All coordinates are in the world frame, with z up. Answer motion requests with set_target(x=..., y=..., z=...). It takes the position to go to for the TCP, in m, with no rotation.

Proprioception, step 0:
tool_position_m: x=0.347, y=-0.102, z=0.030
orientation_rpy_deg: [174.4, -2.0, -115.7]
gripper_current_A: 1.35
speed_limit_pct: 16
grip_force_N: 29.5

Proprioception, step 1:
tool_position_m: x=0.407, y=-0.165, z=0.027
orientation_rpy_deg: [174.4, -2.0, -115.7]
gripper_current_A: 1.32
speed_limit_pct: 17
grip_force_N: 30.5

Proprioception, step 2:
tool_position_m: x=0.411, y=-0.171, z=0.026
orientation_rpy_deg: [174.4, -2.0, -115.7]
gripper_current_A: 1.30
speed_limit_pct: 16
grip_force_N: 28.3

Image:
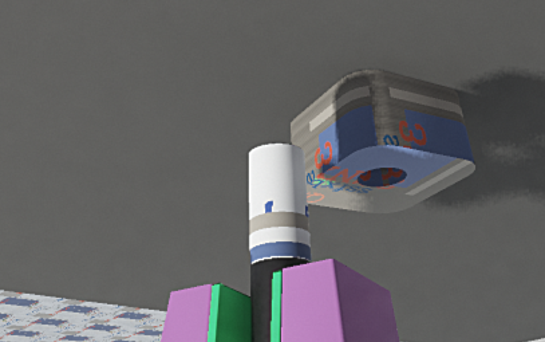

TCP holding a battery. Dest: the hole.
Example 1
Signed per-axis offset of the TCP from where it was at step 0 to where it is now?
x=0.064, y=-0.069, z=-0.004

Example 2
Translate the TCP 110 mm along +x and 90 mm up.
set_target(x=0.521, y=-0.171, z=0.116)

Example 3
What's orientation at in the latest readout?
[174.4, -2.0, -115.7]
